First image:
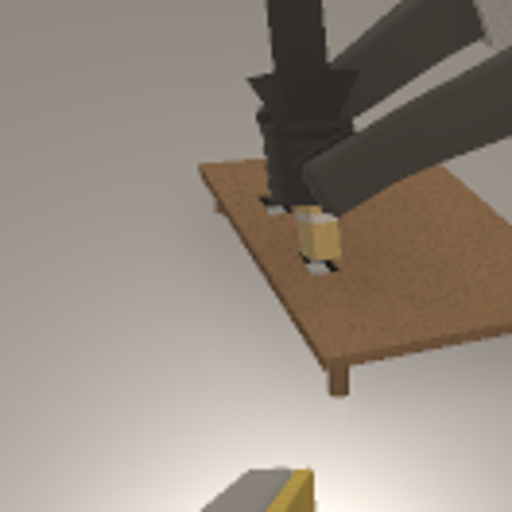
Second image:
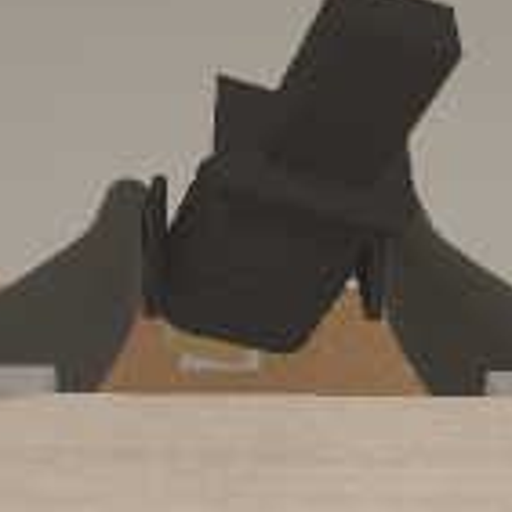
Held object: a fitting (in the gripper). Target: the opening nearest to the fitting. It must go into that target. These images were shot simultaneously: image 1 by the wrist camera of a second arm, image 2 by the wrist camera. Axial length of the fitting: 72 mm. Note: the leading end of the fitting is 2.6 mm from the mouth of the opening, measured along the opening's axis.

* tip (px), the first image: (320, 256)
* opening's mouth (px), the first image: (317, 261)
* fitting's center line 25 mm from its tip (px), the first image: (310, 160)
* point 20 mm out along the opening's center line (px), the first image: (317, 191)
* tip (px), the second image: (203, 341)
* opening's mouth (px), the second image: (218, 351)
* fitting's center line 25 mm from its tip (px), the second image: (258, 249)
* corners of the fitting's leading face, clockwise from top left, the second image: (168, 317), (239, 333), (238, 366), (165, 350)
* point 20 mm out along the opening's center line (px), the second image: (217, 273)
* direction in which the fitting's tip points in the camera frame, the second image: [-0.38, 0.66, 0.64]
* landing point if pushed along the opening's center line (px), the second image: (203, 351)
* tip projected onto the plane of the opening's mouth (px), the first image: (320, 265)
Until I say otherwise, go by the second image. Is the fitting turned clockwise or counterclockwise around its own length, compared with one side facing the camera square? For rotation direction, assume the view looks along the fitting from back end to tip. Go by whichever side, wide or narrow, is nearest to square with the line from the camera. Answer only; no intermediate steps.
counterclockwise
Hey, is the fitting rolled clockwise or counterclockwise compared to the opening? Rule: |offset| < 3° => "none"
none
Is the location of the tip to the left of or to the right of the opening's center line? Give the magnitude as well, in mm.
2.4 mm left
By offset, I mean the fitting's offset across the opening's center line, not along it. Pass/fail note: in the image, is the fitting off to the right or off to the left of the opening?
Off to the left
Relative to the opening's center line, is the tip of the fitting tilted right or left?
left
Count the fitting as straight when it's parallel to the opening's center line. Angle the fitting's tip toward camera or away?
toward
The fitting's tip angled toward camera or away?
away
